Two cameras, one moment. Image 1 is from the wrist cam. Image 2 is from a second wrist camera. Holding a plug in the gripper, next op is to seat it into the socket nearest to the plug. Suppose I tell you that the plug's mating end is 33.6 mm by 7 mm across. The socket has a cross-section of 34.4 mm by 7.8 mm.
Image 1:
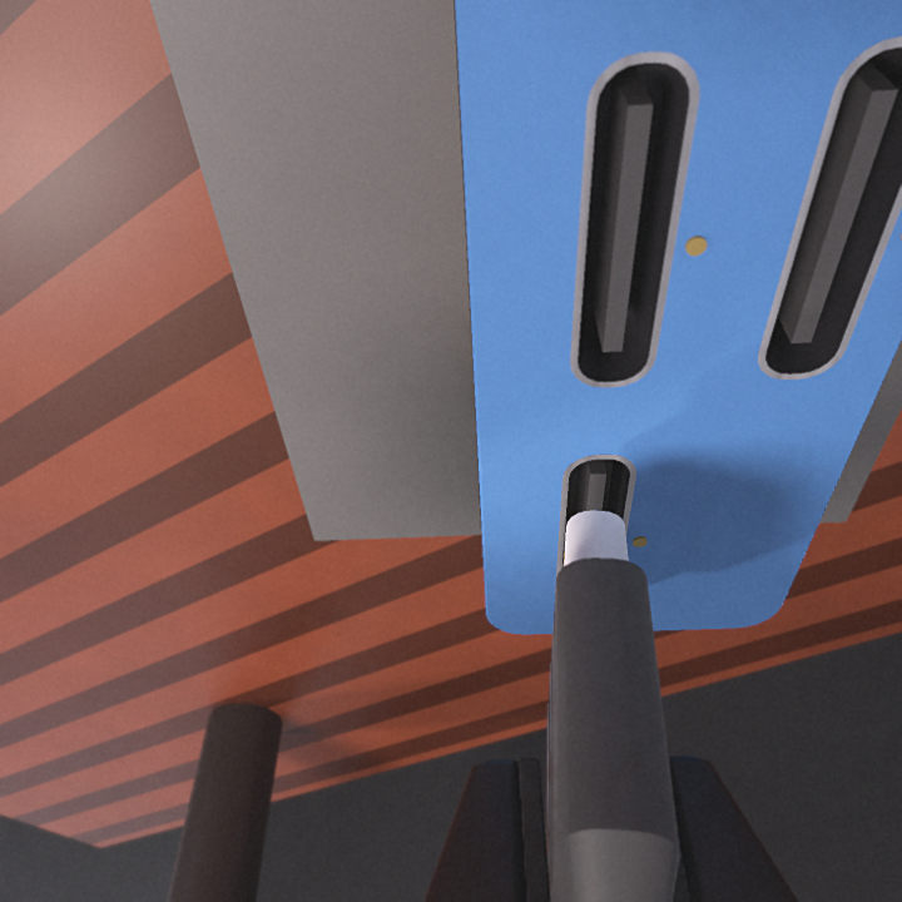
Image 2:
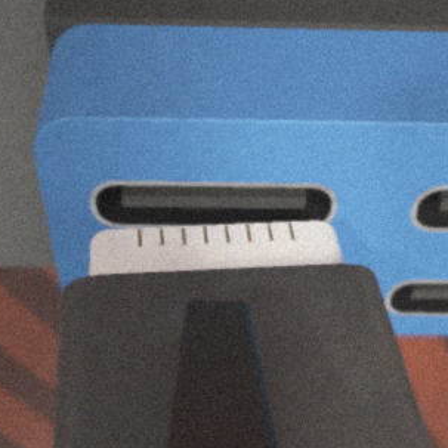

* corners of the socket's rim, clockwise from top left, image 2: (93, 184), (334, 187), (327, 226), (98, 224)
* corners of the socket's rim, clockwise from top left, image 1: (570, 460), (632, 457), (609, 607), (558, 609)
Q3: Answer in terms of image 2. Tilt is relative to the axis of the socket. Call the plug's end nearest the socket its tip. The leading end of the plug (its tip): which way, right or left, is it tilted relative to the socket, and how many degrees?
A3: Left, 5°
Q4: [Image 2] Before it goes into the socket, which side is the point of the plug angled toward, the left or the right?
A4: It's angled toward the left.
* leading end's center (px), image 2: (214, 243)
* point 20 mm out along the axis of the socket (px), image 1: (611, 672)
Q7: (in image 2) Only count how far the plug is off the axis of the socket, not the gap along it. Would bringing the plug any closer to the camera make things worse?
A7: Yes
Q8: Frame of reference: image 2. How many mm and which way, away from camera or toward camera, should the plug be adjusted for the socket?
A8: 1.6 mm away from the camera.
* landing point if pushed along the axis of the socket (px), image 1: (580, 543)
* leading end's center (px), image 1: (587, 597)
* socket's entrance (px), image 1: (591, 542)
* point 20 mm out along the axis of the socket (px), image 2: (215, 313)
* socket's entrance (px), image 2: (214, 206)
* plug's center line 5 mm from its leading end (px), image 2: (217, 268)
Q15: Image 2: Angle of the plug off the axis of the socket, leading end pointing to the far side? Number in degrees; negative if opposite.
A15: +5
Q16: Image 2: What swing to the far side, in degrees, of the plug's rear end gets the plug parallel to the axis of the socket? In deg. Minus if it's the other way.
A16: +5
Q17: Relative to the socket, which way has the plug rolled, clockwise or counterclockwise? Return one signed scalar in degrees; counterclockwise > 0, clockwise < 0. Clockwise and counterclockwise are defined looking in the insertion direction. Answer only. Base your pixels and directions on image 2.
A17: 0
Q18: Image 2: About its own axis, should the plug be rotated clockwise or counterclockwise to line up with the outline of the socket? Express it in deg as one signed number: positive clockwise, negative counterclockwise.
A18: 0
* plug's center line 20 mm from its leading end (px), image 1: (594, 738)
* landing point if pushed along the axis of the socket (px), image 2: (214, 198)
